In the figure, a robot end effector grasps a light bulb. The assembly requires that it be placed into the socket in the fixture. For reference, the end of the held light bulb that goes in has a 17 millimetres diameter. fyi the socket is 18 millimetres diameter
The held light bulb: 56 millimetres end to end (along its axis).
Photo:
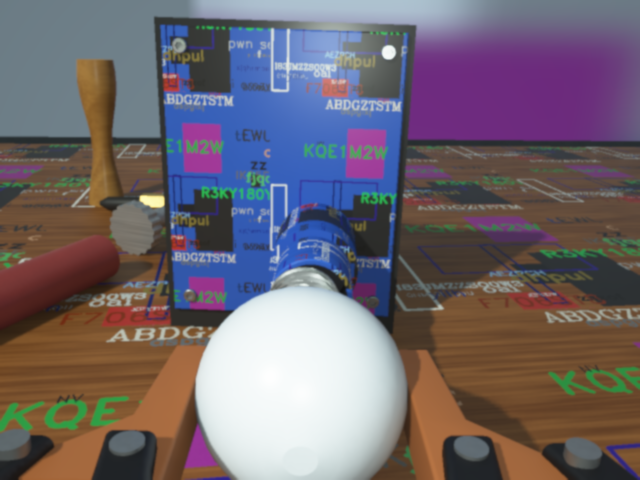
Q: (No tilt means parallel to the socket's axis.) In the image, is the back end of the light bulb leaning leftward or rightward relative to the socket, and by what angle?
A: Rightward, 2°

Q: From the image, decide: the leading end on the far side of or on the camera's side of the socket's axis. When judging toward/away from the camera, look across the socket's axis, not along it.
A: Camera's side

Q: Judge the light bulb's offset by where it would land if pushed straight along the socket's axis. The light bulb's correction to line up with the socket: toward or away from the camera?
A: Away
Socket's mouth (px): (311, 298)
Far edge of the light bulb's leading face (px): (301, 328)
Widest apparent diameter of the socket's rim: 73 px
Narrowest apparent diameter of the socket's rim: 66 px
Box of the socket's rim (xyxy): [275, 264, 347, 331]
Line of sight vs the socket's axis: 24 degrees
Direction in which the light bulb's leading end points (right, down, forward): [-0.02, -0.32, 0.95]
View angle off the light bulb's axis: 24 degrees
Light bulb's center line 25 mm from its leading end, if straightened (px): (297, 352)
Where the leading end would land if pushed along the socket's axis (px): (305, 285)
